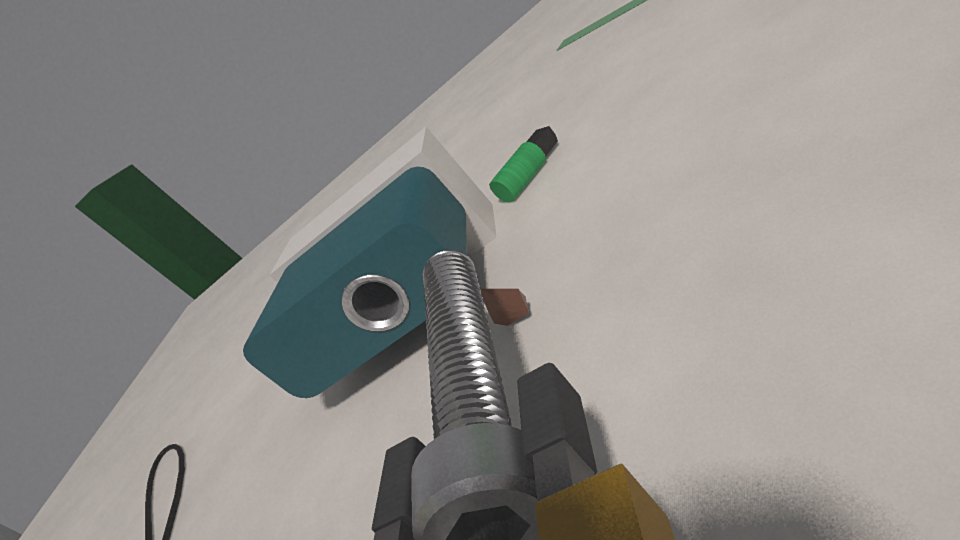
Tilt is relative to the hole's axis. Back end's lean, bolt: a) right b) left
a
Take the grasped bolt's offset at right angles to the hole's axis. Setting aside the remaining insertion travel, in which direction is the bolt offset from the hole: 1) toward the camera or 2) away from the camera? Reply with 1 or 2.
1
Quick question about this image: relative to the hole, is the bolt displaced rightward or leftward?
It's displaced rightward.
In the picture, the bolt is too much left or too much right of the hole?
Too much right
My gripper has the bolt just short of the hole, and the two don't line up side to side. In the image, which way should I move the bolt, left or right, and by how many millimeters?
Left, 27.2 mm
